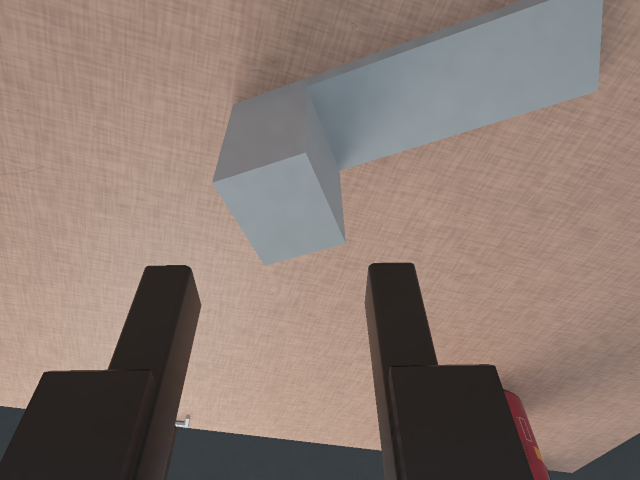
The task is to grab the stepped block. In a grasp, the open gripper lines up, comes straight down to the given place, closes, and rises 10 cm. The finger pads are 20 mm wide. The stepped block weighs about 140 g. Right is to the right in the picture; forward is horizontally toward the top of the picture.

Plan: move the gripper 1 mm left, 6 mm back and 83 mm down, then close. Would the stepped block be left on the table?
No
